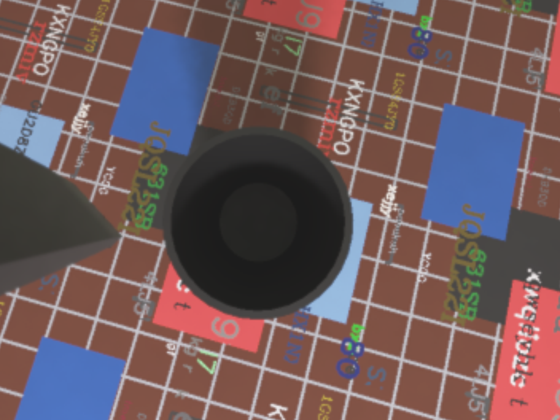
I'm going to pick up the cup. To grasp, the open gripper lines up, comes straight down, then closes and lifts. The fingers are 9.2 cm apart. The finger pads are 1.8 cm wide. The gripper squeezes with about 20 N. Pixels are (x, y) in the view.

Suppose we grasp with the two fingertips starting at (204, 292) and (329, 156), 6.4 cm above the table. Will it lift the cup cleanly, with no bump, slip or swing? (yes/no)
yes
